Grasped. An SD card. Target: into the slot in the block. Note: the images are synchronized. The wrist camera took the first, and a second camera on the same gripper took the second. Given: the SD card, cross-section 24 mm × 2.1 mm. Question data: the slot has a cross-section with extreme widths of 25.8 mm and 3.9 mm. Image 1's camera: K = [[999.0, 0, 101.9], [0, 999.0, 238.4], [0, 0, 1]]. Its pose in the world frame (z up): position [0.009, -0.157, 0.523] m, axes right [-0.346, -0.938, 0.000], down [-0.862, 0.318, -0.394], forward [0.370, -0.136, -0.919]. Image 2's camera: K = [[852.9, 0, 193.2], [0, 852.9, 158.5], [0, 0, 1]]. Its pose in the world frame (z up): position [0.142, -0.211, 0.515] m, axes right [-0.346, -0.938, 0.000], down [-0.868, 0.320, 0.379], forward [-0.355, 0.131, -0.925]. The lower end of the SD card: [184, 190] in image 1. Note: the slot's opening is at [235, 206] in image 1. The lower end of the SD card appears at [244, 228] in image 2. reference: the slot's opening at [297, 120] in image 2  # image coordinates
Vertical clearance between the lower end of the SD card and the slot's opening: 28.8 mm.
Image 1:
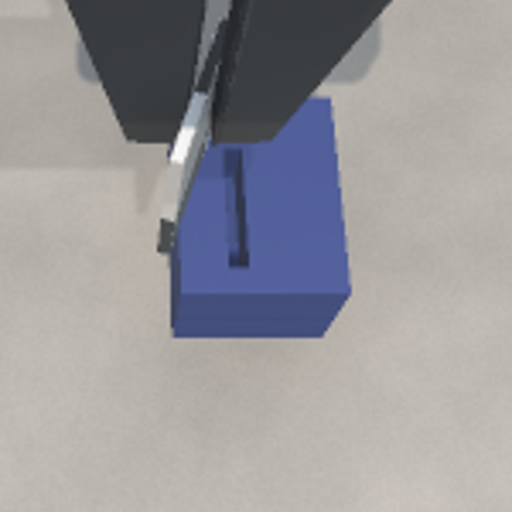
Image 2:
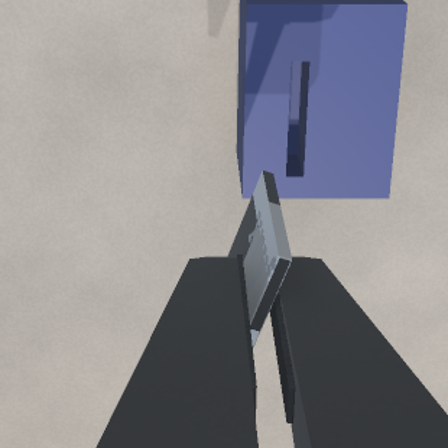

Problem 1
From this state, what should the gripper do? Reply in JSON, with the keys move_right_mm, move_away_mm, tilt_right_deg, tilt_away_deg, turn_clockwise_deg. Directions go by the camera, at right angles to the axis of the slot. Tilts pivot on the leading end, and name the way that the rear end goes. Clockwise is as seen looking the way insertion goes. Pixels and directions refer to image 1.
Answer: {"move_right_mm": 9.5, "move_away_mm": 13.5, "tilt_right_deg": 0, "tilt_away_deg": 0, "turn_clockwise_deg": -19}
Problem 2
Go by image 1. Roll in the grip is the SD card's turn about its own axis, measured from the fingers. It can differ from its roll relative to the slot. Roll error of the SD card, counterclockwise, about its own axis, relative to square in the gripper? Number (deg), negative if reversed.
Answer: -19.0
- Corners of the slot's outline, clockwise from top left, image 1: [222, 148], [241, 148], [249, 267], [229, 267]
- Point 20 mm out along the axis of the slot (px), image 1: [249, 158]
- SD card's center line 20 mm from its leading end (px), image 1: [195, 131]
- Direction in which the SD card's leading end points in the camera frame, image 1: [0.00, 0.39, 0.92]
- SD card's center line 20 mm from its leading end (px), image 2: [251, 283]
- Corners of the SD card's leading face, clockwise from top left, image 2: [262, 169], [273, 173], [228, 283], [217, 280]
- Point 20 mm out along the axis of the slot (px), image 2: [309, 156]
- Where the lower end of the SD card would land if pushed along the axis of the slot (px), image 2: [237, 167]
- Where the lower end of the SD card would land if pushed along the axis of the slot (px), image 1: [173, 256]
